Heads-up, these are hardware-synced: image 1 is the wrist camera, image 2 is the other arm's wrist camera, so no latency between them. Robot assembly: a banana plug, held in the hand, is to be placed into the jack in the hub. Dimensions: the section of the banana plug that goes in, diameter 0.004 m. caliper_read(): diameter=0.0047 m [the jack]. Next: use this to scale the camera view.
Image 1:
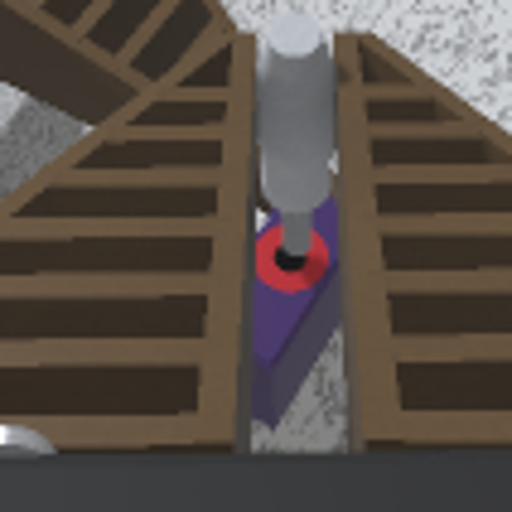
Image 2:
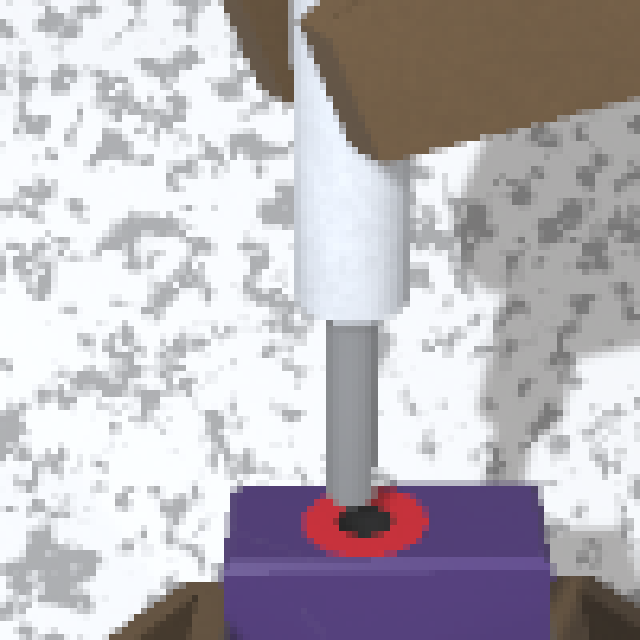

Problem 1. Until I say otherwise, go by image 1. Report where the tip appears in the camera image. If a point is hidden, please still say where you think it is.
(297, 244)
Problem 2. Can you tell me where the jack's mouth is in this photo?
(290, 257)
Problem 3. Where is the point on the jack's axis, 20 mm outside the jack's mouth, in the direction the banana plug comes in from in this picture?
(290, 183)
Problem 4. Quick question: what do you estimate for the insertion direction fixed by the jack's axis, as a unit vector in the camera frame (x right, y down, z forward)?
[-0.01, 0.60, 0.80]
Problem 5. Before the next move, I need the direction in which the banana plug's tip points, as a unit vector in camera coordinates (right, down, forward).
[0.00, 0.57, 0.82]
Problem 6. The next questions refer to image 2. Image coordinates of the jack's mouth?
(365, 521)
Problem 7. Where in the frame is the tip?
(350, 499)
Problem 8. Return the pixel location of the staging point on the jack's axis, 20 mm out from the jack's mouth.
(359, 300)
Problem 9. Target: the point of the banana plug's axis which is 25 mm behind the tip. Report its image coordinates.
(353, 210)
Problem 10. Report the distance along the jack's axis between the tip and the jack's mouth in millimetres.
2 mm
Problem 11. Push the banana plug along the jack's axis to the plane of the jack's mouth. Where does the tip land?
(351, 519)
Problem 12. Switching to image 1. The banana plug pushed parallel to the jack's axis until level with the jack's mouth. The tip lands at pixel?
(297, 251)
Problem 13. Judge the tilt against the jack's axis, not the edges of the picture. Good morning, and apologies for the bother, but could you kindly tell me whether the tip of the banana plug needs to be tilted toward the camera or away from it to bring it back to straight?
Toward
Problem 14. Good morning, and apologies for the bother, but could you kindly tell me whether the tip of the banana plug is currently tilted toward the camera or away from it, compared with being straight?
Away
